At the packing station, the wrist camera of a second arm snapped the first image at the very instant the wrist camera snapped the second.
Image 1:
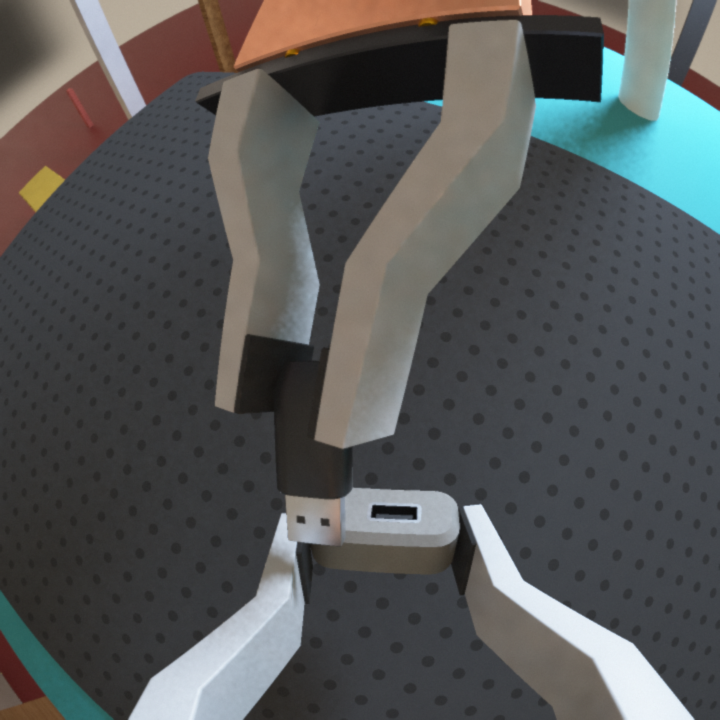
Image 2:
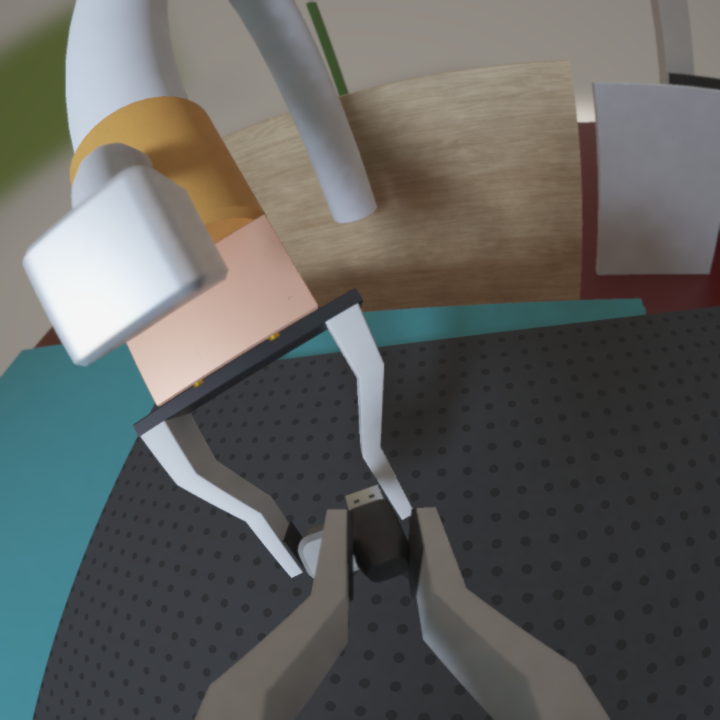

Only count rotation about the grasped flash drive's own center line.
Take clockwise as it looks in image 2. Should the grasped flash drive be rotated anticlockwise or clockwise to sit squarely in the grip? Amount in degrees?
18° clockwise
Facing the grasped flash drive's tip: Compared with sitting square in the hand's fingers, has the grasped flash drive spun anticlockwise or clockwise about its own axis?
Clockwise
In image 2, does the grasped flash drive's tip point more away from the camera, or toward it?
Away
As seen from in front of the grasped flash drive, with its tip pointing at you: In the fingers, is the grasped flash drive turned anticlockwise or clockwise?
Clockwise
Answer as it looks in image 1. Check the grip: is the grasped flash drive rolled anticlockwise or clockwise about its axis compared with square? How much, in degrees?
18° anticlockwise
